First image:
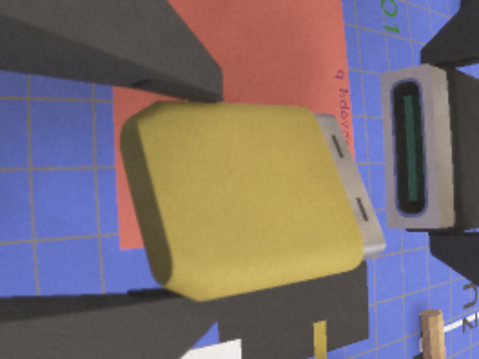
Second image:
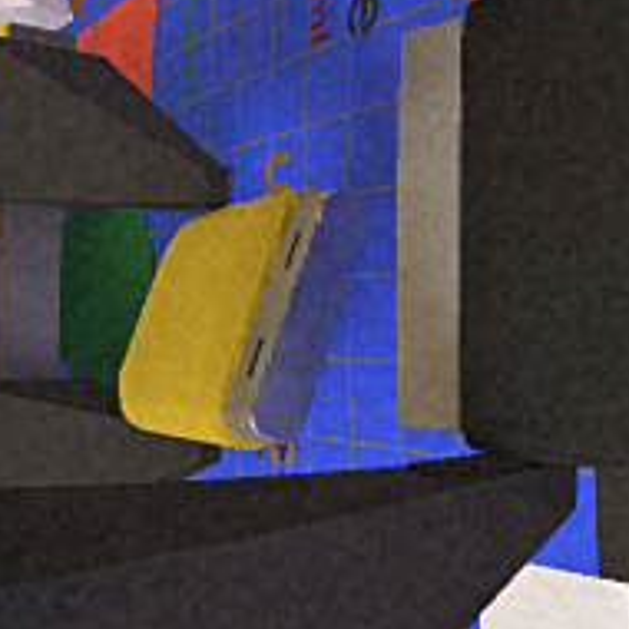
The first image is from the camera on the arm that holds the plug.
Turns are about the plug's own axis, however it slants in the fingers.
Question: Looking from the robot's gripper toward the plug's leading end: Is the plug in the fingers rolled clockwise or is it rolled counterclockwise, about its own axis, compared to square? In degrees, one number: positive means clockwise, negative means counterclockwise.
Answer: -23
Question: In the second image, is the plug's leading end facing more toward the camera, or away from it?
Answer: toward
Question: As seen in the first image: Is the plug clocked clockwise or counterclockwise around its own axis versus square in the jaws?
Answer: counterclockwise
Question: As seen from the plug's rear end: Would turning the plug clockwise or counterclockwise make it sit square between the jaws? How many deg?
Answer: clockwise, 23 degrees
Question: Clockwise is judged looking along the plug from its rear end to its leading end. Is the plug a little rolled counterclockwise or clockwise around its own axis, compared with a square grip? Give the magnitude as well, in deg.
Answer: counterclockwise, 23 degrees
